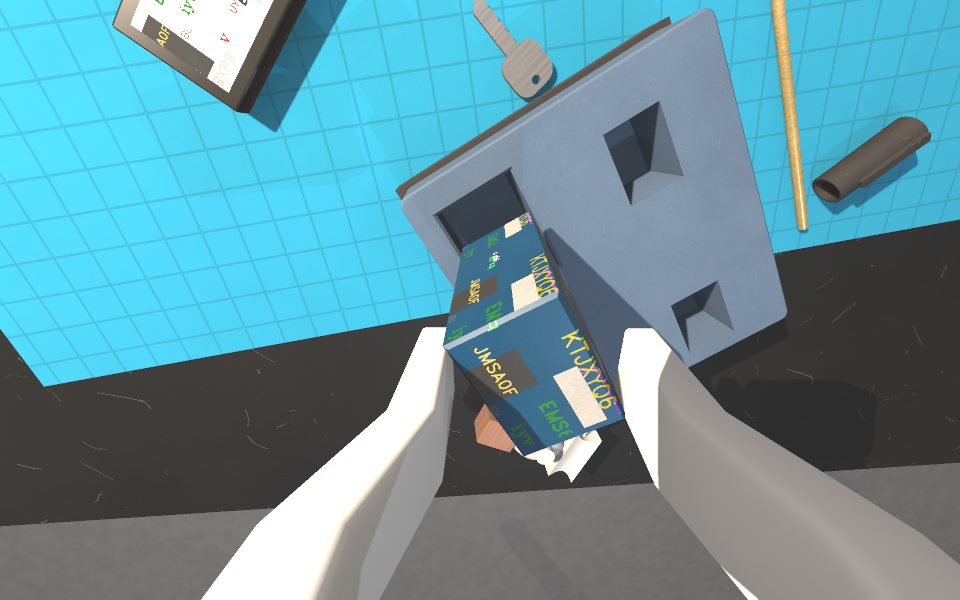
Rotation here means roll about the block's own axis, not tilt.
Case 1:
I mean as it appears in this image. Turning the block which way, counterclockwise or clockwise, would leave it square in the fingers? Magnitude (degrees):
29° clockwise
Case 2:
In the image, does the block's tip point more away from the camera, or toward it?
away
